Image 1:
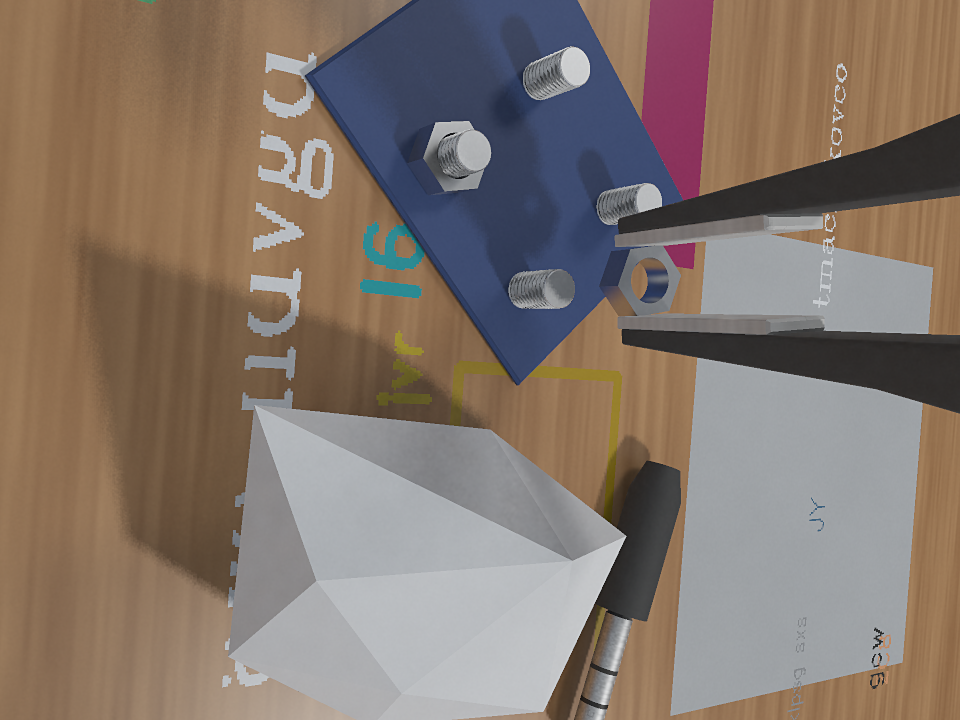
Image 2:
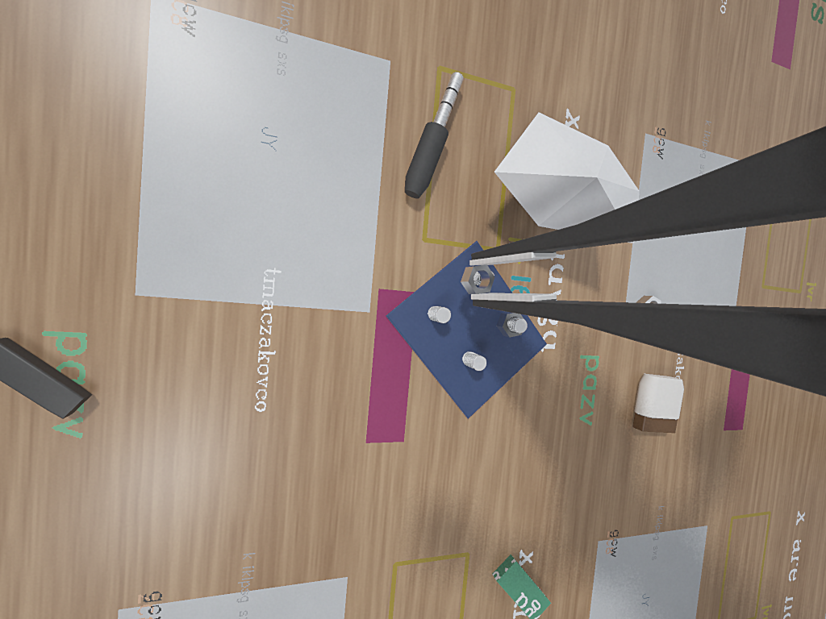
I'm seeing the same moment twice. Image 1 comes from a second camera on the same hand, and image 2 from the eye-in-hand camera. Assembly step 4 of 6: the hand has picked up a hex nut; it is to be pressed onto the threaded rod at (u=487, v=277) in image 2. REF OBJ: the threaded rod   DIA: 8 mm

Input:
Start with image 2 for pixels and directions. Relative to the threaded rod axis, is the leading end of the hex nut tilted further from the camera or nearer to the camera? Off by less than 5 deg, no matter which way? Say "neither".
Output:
Nearer

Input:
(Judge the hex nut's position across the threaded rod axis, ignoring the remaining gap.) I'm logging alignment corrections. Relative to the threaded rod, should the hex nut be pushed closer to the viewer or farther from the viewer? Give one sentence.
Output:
It should be pushed farther from the viewer.
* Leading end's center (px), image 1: [629, 281]
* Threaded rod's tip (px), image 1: [560, 288]
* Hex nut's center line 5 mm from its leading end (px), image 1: [644, 280]
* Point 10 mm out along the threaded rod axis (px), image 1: [592, 287]
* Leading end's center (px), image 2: [473, 279]
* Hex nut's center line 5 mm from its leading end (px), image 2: [479, 279]
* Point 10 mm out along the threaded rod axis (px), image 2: [497, 276]
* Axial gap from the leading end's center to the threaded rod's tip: 0.0074 m
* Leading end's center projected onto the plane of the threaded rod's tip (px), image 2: [467, 280]
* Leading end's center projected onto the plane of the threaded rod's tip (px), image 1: [605, 282]

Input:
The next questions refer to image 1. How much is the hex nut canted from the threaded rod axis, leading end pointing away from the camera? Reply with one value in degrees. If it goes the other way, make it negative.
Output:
+7.1
